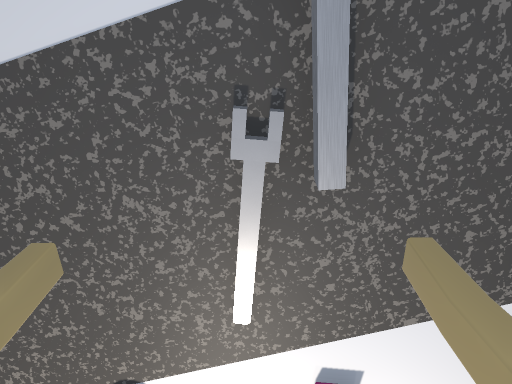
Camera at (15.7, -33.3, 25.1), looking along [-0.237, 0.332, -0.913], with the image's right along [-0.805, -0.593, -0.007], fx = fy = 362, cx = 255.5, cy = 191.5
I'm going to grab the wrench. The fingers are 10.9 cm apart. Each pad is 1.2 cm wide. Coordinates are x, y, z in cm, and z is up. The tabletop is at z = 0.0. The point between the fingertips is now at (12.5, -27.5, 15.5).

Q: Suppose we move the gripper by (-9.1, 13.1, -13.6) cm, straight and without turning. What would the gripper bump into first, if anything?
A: Nothing

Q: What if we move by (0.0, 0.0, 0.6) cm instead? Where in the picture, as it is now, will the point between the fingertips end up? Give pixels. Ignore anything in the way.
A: (229, 268)

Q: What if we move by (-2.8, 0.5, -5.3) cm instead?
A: (281, 230)
